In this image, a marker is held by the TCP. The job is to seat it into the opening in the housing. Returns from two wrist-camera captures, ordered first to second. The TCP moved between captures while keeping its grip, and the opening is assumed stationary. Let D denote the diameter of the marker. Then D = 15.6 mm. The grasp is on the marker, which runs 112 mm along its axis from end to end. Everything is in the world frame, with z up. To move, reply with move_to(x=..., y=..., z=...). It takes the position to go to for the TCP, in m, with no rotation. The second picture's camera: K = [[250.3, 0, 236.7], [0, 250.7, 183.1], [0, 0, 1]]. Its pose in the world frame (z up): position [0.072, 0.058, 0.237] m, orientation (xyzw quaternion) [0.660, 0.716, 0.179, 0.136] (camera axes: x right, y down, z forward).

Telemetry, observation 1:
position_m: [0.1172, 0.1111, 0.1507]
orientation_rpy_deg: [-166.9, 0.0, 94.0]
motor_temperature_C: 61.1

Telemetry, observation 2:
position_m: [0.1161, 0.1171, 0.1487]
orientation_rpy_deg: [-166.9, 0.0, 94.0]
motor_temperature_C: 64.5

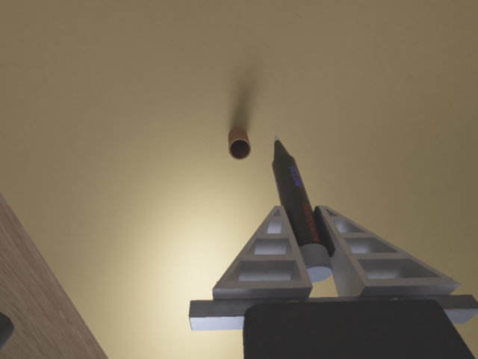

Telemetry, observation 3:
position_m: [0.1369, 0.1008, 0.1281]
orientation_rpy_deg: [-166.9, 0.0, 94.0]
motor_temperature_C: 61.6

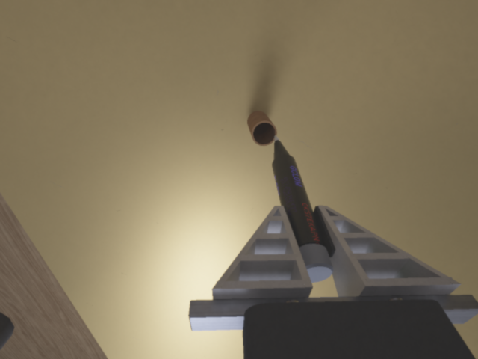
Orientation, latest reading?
[-166.9, 0.0, 94.0]

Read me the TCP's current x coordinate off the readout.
0.1369

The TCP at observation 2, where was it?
[0.1161, 0.1171, 0.1487]
